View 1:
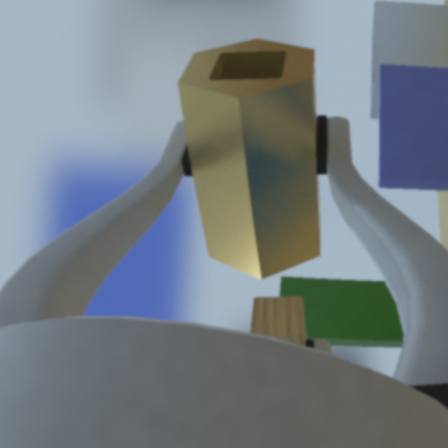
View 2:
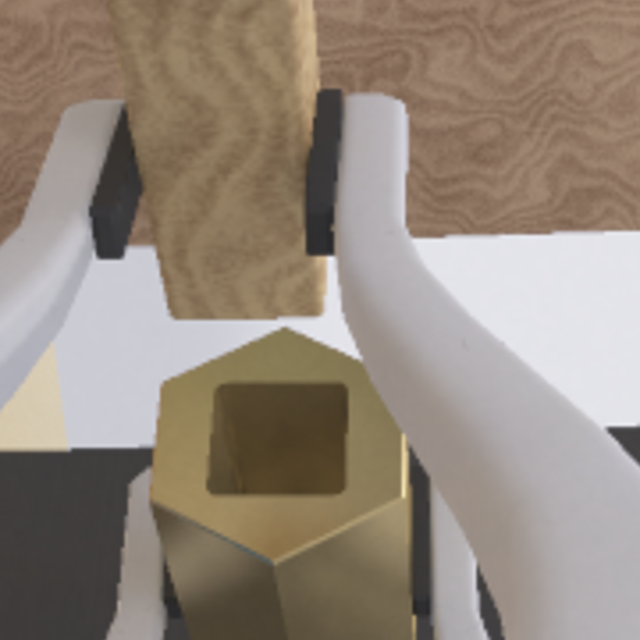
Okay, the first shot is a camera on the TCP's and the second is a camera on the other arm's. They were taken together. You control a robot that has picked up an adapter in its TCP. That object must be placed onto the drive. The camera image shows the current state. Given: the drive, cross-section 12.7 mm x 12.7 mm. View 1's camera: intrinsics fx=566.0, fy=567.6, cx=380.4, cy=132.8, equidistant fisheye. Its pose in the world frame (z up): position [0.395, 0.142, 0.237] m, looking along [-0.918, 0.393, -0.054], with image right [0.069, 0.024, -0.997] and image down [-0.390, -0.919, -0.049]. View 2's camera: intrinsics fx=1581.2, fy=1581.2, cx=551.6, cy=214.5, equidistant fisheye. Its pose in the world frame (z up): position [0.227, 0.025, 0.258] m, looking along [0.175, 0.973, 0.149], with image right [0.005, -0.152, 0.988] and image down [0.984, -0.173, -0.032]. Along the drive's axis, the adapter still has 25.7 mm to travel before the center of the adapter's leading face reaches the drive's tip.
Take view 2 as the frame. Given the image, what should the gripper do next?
It's lined up and straight, so guide it straight on.
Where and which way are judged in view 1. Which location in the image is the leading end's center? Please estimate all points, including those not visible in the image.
(266, 236)
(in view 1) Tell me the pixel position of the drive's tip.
(277, 314)
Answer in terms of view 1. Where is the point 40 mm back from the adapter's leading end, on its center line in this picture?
(249, 67)
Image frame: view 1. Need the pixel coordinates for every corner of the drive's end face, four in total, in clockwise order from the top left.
(253, 296), (302, 296), (301, 333), (249, 334)
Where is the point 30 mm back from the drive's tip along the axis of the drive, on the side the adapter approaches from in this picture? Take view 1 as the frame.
(264, 221)
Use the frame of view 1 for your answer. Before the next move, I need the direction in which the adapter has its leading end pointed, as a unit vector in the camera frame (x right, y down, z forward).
[-0.03, 0.87, 0.50]
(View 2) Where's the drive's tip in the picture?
(250, 259)
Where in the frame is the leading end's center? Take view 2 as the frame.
(278, 437)
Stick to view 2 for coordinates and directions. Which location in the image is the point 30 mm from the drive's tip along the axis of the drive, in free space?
(282, 463)
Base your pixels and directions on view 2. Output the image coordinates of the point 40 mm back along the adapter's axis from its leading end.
(312, 633)
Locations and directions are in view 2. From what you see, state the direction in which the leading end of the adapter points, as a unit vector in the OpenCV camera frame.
[0.04, -0.68, -0.73]
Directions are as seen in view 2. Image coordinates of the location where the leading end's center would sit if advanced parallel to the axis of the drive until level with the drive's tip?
(250, 259)
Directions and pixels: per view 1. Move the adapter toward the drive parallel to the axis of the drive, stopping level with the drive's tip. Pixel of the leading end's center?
(277, 314)
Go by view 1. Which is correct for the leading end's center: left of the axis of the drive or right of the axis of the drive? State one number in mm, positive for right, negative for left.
0.0
